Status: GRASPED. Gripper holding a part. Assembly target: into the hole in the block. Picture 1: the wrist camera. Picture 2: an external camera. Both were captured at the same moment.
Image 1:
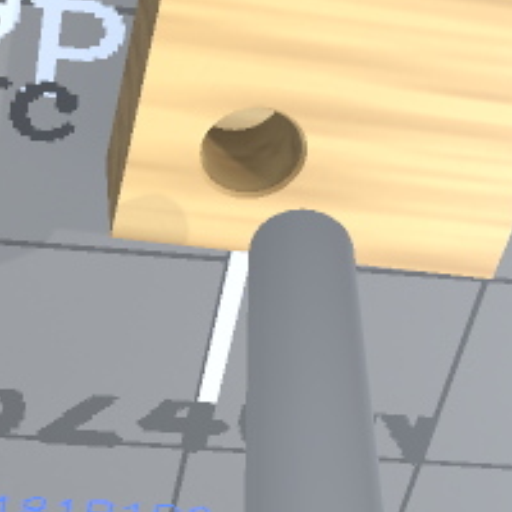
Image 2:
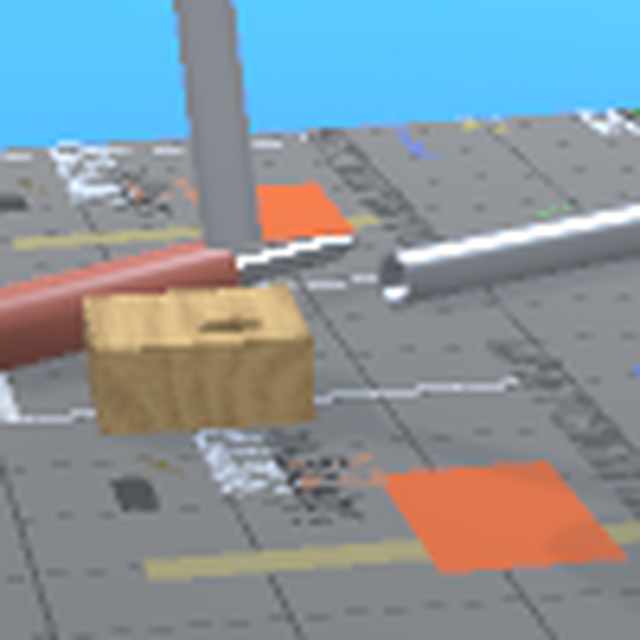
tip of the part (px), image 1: (301, 254)
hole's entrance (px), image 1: (251, 153)
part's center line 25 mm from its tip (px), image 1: (310, 445)
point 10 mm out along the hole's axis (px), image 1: (266, 217)
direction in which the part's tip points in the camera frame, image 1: [0.10, -0.45, 0.89]
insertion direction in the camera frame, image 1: [-0.04, -0.55, 0.84]
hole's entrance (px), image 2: (228, 325)
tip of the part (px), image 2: (232, 239)
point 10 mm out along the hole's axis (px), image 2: (224, 260)
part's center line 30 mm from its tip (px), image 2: (209, 51)
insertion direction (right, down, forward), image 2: [0.04, 0.97, 0.22]
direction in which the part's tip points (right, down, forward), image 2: [0.09, 0.92, 0.38]
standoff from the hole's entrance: 12.7 mm
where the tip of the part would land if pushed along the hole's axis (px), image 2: (236, 320)
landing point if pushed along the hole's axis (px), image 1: (280, 170)
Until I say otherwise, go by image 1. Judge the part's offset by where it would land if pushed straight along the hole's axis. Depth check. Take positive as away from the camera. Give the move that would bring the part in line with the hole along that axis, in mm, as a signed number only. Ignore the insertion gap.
-2.7
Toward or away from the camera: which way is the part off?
Away from the camera
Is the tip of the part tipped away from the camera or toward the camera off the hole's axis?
away
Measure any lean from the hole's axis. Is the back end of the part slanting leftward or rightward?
It slants leftward.
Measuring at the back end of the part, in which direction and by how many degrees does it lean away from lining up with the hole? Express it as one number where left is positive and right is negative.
+6°
